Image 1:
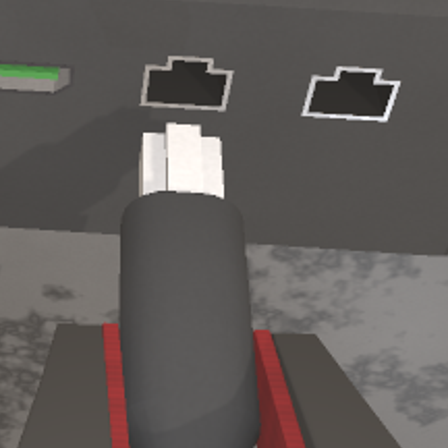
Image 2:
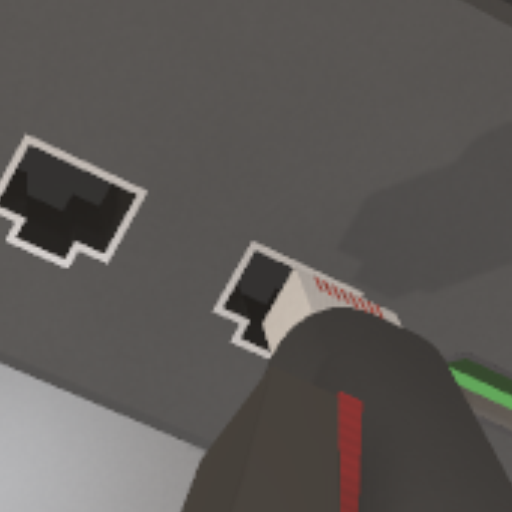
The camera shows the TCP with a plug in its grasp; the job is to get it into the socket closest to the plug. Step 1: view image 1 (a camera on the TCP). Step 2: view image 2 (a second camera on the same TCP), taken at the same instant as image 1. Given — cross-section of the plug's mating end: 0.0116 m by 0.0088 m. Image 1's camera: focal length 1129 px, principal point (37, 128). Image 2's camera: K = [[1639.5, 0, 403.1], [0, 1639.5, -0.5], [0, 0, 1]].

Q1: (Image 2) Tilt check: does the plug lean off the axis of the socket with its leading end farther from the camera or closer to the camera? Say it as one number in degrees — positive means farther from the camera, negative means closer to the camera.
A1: -1.0
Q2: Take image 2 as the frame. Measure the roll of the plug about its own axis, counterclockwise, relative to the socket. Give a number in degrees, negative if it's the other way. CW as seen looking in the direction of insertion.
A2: 0.0
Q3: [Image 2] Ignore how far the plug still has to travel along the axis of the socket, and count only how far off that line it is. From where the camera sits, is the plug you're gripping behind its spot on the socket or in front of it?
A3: In front
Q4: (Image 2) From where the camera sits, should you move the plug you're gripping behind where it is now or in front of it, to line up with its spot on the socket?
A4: Behind
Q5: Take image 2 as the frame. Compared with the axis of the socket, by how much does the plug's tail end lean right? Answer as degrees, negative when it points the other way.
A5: -0.5
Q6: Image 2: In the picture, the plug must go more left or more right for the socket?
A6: More left
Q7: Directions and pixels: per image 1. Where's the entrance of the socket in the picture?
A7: (186, 88)
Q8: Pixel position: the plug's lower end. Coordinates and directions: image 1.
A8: (178, 149)
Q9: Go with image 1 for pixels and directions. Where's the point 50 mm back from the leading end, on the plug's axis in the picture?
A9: (188, 438)
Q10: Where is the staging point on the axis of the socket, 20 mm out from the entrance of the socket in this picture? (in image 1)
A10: (190, 181)
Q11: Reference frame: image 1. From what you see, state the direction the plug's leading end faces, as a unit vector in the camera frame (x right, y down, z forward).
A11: [0.07, -0.69, 0.72]
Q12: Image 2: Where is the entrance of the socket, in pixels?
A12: (288, 301)
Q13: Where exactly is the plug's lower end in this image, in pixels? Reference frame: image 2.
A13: (328, 317)
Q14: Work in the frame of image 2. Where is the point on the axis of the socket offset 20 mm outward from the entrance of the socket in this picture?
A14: (319, 383)
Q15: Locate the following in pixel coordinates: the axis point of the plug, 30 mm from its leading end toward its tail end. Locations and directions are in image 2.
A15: (389, 467)
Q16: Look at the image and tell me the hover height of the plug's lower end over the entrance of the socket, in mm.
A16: 10.4 mm
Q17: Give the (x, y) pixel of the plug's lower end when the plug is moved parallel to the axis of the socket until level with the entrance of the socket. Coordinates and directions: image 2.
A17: (312, 279)
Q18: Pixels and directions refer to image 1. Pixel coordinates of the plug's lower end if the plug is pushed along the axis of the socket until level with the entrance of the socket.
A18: (177, 103)
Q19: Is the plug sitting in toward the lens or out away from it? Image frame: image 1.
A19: out
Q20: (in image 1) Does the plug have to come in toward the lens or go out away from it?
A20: in
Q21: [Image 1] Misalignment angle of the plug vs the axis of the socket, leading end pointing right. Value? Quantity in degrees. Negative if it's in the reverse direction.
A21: 0.3
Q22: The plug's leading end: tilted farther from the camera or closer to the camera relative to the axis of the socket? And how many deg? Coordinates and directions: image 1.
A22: Farther, 1.1°
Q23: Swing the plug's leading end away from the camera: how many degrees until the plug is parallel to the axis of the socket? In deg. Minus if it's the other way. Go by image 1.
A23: -1.1
